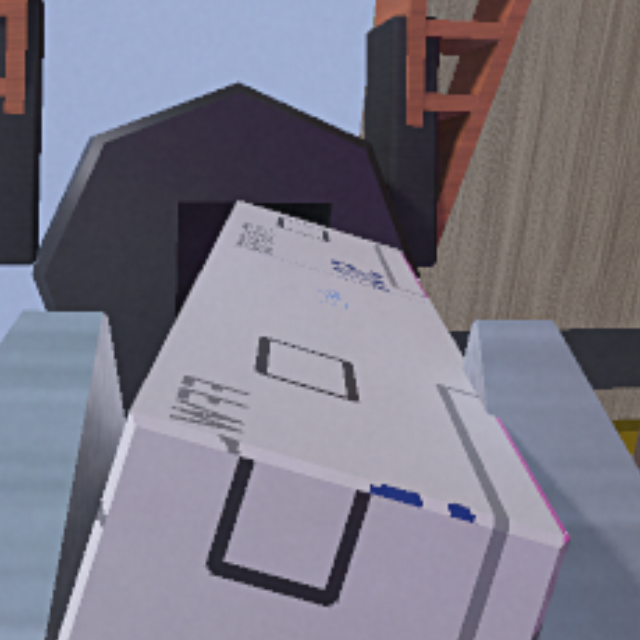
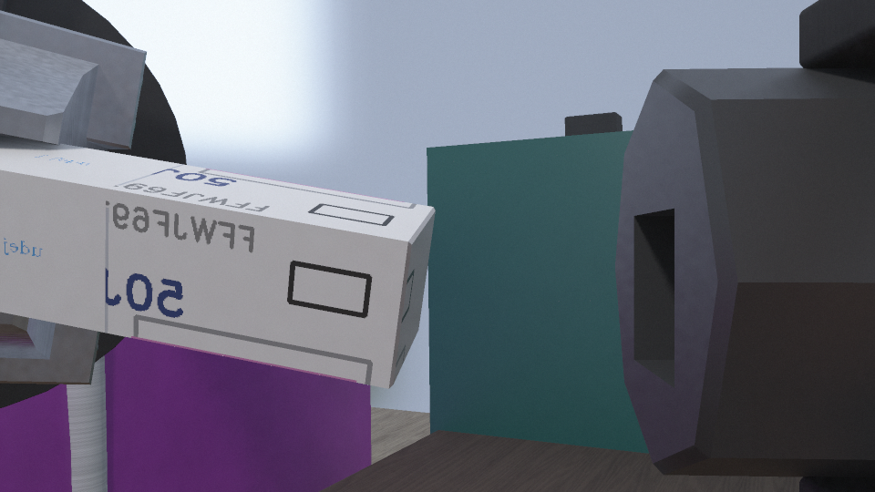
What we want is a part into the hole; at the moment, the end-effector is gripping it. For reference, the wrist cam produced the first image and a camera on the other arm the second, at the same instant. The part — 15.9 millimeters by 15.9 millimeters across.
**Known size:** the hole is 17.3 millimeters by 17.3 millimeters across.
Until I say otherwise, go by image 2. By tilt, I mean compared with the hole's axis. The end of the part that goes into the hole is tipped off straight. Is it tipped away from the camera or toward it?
toward
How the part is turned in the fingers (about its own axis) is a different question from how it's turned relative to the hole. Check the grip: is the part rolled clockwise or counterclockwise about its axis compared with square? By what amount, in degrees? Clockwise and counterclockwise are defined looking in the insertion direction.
16 deg clockwise
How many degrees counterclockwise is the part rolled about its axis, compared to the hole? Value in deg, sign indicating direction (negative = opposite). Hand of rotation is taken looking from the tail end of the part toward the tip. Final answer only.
-16
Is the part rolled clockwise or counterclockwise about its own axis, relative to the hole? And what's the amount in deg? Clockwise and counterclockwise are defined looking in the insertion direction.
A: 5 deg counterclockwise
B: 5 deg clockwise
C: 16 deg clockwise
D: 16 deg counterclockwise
C
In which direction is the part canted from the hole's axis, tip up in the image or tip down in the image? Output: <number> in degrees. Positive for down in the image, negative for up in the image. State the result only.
10
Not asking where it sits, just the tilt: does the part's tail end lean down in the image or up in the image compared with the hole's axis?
up
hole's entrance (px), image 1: (254, 279)
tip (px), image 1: (293, 305)
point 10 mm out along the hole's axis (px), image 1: (267, 288)
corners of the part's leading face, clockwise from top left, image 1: (237, 200), (400, 249), (349, 409), (186, 362)
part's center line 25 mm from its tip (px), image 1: (292, 360)
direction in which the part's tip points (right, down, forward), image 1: [-0.09, -0.04, 1.00]
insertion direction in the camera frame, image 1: [-0.26, 0.01, 0.97]
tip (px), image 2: (415, 292)
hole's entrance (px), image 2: (652, 292)
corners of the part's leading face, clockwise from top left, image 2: (436, 207), (418, 331), (392, 389), (411, 242)
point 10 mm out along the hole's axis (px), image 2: (558, 292)
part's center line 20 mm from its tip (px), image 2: (242, 260)
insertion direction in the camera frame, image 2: [1.00, 0.00, -0.05]
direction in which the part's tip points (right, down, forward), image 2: [0.98, 0.17, -0.10]
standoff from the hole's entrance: 25.7 mm
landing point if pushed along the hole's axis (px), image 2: (651, 293)
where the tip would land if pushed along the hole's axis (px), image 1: (255, 280)
